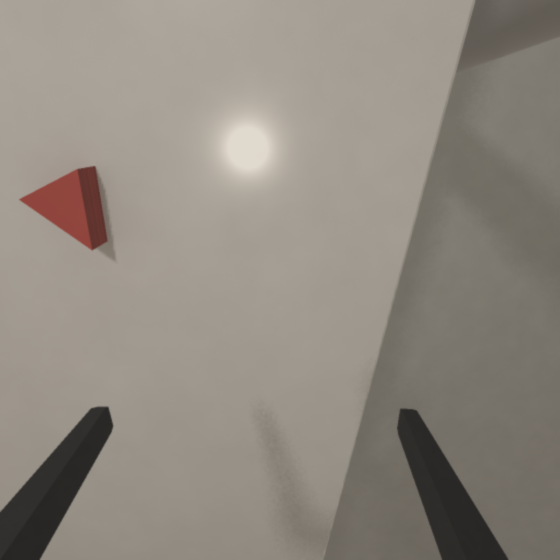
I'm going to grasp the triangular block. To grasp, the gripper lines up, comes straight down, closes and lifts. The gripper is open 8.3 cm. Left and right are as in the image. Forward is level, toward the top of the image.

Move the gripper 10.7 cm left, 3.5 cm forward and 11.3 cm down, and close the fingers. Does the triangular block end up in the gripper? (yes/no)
yes

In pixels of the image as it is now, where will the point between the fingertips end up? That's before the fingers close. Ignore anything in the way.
(75, 211)

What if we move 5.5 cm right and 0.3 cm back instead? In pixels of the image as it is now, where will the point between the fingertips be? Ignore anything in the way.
(443, 428)

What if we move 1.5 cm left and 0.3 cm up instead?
(200, 423)
